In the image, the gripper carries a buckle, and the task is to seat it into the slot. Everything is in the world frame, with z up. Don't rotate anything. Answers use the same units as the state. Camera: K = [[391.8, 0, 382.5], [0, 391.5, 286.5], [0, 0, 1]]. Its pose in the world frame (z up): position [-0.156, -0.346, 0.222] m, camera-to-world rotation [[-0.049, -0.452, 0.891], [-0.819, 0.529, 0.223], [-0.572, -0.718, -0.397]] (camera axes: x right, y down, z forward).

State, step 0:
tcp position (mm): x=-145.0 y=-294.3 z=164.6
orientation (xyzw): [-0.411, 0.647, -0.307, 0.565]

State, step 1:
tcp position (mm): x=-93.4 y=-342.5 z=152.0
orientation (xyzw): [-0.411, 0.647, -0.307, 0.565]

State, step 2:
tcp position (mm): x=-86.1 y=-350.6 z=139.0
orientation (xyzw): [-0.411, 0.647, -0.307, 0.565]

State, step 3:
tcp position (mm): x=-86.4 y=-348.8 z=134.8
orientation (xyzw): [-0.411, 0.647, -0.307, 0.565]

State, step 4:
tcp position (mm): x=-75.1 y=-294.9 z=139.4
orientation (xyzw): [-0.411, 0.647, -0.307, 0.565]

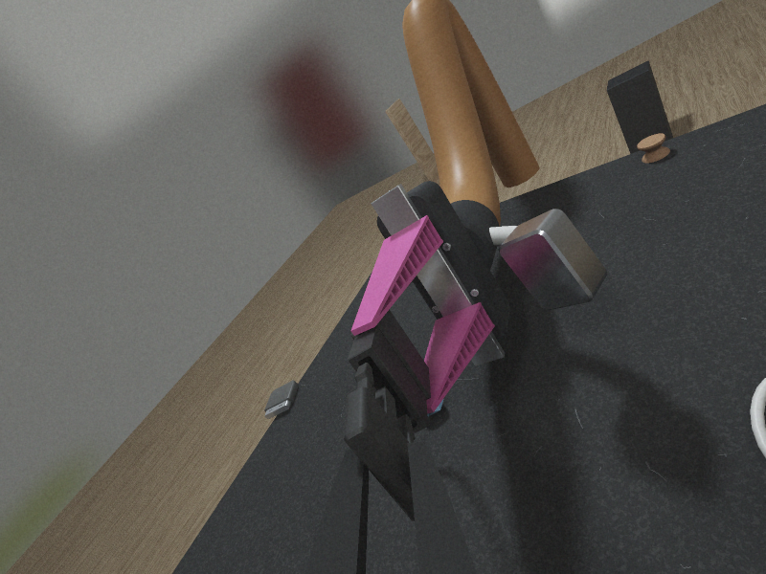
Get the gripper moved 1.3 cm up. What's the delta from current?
x=0.0 y=0.0 z=13.0

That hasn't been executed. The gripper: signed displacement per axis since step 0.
x=69.9 y=-0.6 z=-25.2

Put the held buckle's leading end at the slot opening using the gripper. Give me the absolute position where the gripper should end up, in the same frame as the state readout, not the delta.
x=-71.1 y=-294.2 z=135.6
